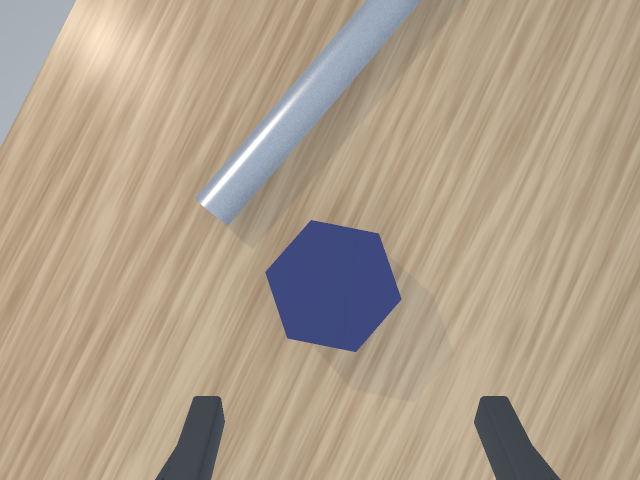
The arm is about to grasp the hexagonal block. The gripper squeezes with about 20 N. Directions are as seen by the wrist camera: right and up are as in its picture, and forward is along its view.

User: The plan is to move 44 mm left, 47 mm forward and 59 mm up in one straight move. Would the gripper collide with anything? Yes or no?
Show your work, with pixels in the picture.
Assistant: Path of the gripper's tip: (349, 409) to (243, 234)
Height above the table: 71 mm to 26 mm
After 62 mm, a finger hits the hexagonal block at (385, 287).
Answer: Yes

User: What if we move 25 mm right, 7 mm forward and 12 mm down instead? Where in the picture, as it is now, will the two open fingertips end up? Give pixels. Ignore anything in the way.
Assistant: (299, 434) and (540, 434)
